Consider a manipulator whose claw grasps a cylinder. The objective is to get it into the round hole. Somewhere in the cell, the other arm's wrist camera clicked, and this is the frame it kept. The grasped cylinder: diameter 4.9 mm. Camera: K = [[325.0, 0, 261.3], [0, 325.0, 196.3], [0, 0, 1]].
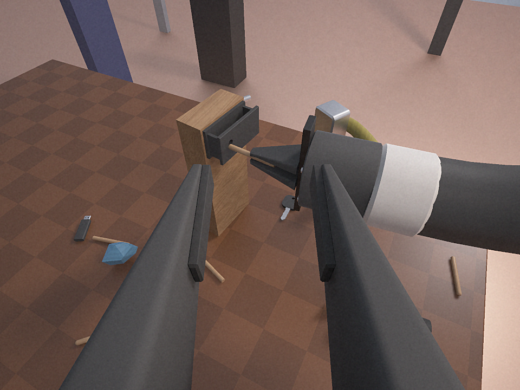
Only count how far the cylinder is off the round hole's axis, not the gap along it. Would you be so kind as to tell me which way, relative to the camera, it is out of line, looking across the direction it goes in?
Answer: Toward the camera
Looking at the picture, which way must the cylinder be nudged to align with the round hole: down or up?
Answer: Up
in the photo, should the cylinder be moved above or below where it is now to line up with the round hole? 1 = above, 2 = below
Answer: 1
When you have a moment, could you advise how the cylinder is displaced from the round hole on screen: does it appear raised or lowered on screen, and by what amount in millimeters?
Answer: Lowered, 3.3 mm
